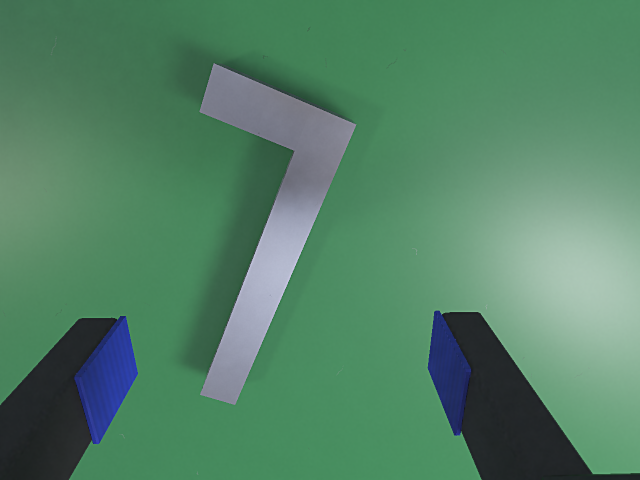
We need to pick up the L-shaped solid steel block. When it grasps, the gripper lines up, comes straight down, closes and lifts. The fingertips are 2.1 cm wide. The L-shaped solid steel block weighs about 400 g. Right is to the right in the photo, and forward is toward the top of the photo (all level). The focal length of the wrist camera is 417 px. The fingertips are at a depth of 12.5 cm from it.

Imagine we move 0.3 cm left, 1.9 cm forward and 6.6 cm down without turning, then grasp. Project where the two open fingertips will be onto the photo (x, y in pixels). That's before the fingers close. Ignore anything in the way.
(179, 212) and (387, 210)

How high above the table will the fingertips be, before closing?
1.0 cm

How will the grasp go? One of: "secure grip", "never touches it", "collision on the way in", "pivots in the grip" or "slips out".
secure grip

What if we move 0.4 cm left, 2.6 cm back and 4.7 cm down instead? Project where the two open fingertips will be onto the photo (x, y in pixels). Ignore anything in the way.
(177, 328) and (386, 324)
